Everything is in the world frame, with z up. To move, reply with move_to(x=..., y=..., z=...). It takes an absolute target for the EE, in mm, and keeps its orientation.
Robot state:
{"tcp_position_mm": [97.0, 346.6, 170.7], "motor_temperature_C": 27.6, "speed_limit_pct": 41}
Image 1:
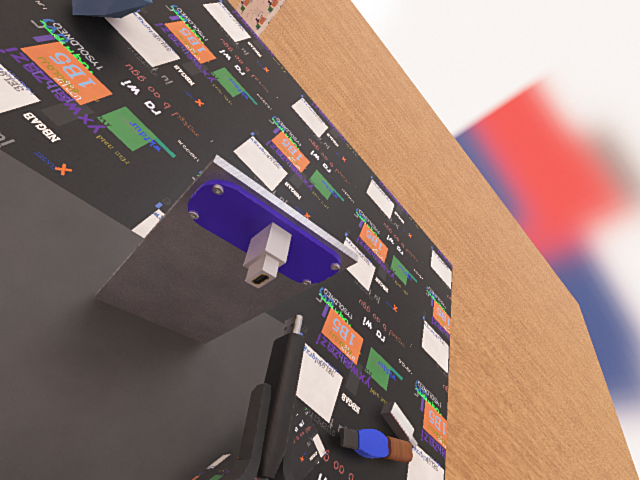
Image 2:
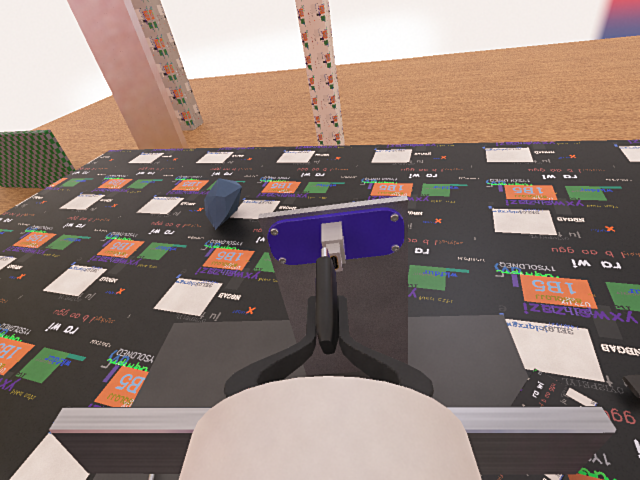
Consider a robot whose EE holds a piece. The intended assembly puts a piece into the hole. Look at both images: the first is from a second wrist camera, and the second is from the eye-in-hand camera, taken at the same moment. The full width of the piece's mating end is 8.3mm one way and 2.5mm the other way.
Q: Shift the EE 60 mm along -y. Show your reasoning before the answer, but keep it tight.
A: Now at [97.0, 346.6, 170.7]
Move by [0.0, -60.0, 0.0]
x: 97.0 + 0.0 = 97.0
y: 346.6 - 60.0 = 286.6
z: 170.7 + 0.0 = 170.7
So: move_to(x=97.0, y=286.6, z=170.7)
